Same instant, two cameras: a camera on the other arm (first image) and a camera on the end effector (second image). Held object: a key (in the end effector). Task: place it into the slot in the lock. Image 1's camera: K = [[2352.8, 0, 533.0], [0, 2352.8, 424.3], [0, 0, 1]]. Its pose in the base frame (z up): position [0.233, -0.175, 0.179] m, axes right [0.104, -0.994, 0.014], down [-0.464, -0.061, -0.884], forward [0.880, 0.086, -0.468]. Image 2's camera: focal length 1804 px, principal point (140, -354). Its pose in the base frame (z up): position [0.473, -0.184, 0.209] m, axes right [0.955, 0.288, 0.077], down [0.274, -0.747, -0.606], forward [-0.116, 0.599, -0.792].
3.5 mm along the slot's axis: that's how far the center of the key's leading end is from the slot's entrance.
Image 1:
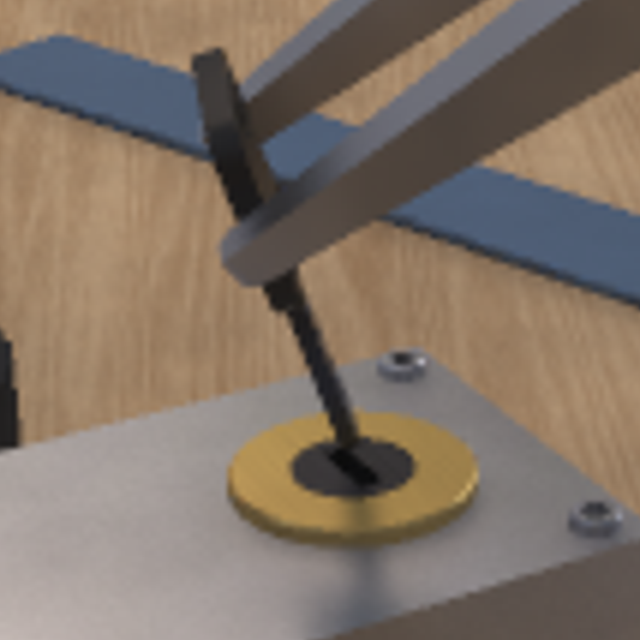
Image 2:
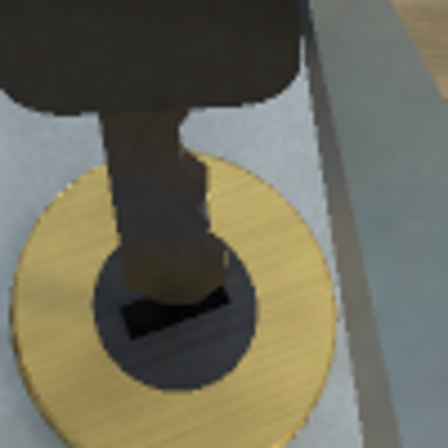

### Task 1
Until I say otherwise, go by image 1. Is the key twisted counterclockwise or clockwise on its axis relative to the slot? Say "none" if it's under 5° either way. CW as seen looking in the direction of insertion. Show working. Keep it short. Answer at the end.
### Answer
Across its bottom, its midline runs from (342, 444) to (361, 437)
Matched to the slot, that would run from (343, 446) to (360, 435)
So it's rolled about 21° clockwise
So: Clockwise
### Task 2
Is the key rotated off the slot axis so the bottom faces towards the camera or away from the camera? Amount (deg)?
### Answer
Away, 12°
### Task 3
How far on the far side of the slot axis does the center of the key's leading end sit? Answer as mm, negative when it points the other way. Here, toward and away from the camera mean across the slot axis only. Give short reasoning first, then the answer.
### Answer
Image 1: bottom at (352, 441), slot at (353, 467)
Image 2: bottom at (179, 293), slot at (175, 305)
Let g be the gap along the axis, d the offset away from image 1's camera, and s the offset to the right in image 1
s ≈ 0.0 mm
In image 1 it looks 3.1 mm out along the axis: 0.88 g + 0.48 d = 3.1
In image 2 it looks 0.1 mm across the axis (right is positive): 0.98 d + 0.19 s = 0.1
Solving: g = 3.5 mm, d = 0.1 mm
So: 0.1
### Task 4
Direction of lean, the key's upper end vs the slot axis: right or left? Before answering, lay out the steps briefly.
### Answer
Bottom at (352, 441)
50 mm back along its center line: (212, 90)
If it were straight, that would be at (341, 32)
The difference has a component of 128.3 px left
At about 9.5 px/mm, that's 128.3 / 9.5 = 13.5 mm
Its upper end leans asin(13.5 / 50) = 16° that way, so its bottom points right
So: Left
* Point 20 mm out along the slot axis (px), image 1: (349, 314)
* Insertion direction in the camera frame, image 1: [-0.01, 0.88, 0.47]
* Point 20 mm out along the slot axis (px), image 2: (198, 227)
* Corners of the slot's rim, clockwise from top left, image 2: (118, 307), (218, 271), (231, 303), (131, 341)
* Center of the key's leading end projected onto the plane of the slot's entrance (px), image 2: (176, 305)
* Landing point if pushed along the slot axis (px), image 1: (352, 467)
